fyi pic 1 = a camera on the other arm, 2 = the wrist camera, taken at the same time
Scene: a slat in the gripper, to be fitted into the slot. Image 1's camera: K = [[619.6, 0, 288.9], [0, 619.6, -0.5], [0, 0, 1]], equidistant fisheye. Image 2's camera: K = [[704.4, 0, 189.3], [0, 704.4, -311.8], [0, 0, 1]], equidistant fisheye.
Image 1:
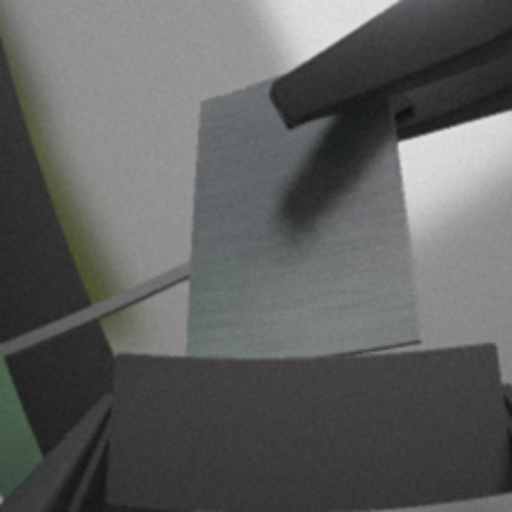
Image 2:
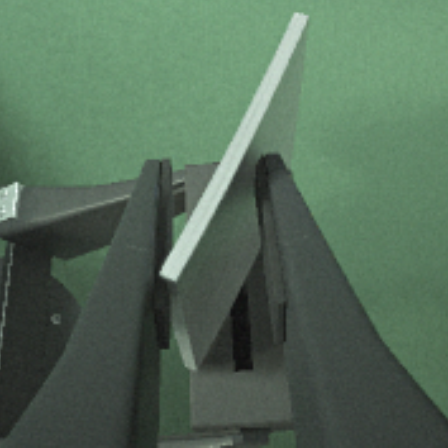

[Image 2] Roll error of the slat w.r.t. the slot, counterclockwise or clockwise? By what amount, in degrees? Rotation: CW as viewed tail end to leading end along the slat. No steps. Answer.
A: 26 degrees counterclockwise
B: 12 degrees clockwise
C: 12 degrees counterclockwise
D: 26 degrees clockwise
D

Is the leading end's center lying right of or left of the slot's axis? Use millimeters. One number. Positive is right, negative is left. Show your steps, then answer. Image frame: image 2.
Leading end at (240, 275), slot at (236, 267)
Gap along the axis ≈ 1.7 mm
Pushed straight in, it lands at (240, 277)
Its miss has a component of 3.8 px right
Scale that way ≈ 3.54 px/mm
Offset = 3.8 / 3.54 = 1.1 mm
So: +1.1

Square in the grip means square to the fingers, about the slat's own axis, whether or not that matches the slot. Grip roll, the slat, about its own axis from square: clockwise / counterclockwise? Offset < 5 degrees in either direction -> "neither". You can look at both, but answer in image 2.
Clockwise

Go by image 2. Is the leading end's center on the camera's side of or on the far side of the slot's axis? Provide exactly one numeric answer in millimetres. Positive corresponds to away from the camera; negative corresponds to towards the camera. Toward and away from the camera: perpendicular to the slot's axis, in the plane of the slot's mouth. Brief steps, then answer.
Image 2: leading end at (240, 275), slot at (236, 267)
Image 1: leading end at (295, 361), slot at (282, 367)
Let g be the gap along the axis, d the offset away from image 2's camera, and s the offset to the right in image 2
s ≈ 1.1 mm
In image 2 it looks -2.5 mm out along the axis: 0.31 g + 0.95 d - 0.01 s = -2.5
In image 1 it looks 1.5 mm out along the axis: 0.99 g - 0.02 d - 0.17 s = 1.5
Solving: g = 1.6 mm, d = -3.2 mm
So: -3.2
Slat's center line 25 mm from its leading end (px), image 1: (292, 270)
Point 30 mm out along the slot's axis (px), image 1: (281, 258)
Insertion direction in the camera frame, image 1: [0.01, 0.72, -0.69]
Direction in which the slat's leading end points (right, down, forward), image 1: [0.02, 0.72, -0.69]
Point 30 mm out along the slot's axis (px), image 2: (237, 234)
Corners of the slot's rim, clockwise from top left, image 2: (222, 173), (238, 172), (253, 370), (234, 371)
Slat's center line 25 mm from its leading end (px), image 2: (241, 248)
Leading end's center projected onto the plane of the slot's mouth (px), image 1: (295, 367)
